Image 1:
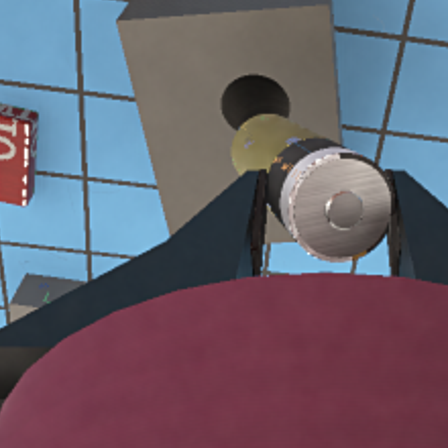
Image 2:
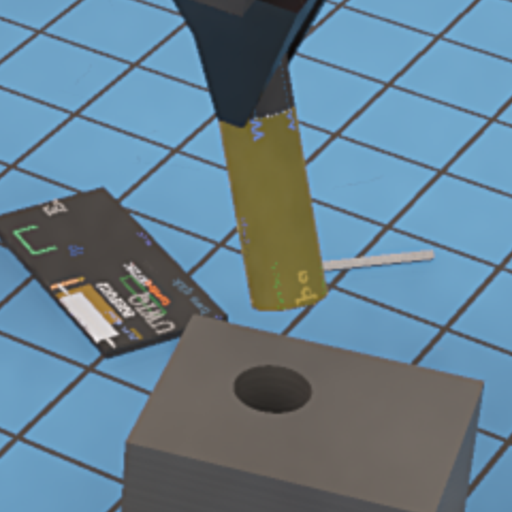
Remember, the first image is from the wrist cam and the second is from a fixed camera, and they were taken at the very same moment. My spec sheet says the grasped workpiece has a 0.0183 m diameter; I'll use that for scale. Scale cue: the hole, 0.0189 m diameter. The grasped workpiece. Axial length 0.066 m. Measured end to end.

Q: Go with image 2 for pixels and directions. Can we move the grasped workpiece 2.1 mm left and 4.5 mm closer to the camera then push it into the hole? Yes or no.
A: No. Tilt the grasped workpiece's back end 15 degrees right and 21 degrees closer to the camera, pivoting on its tip. Then make that move, and push it straight in.
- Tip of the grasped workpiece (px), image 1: (268, 150)
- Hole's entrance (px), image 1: (255, 106)
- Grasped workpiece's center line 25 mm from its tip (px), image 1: (289, 167)
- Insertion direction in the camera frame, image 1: [0.00, -0.56, 0.83]
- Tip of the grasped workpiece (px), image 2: (289, 301)
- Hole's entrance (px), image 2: (272, 389)
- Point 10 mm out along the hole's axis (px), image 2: (275, 355)
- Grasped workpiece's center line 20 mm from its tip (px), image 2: (275, 219)
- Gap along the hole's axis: 22.9 mm
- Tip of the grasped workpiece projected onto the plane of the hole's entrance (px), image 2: (282, 378)
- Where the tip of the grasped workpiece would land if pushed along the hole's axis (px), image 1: (273, 108)
